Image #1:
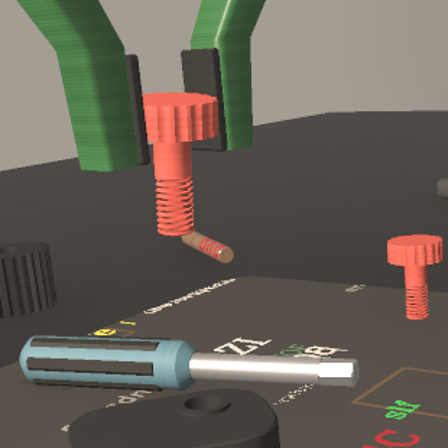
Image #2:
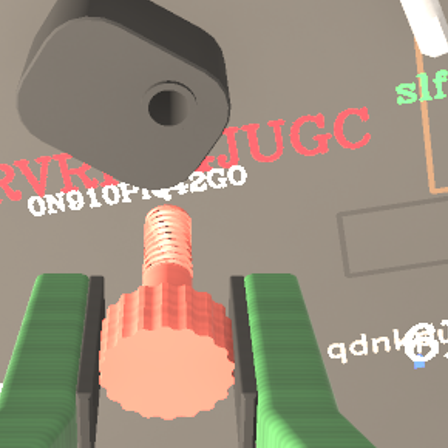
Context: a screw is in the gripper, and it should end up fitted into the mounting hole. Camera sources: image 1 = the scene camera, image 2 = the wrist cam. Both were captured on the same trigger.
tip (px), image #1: x=176, y=231
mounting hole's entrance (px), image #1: x=203, y=402
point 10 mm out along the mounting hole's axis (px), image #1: x=198, y=360
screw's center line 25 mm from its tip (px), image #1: x=170, y=112
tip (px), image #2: x=168, y=220
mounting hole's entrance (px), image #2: x=168, y=108
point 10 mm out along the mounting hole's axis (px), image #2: x=168, y=135
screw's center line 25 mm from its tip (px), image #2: x=166, y=356
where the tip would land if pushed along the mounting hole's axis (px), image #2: x=167, y=97
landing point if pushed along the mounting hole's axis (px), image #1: x=195, y=400

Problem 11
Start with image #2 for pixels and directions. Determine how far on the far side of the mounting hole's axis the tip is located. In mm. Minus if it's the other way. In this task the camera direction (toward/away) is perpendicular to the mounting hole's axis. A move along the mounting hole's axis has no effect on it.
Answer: -2.6

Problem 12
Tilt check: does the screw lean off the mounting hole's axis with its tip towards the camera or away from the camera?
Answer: towards

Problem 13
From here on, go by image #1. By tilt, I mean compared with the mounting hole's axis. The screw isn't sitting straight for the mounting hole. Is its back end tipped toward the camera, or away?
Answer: Toward

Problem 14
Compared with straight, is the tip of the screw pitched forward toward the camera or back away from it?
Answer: The tip is pitched back away from the camera.
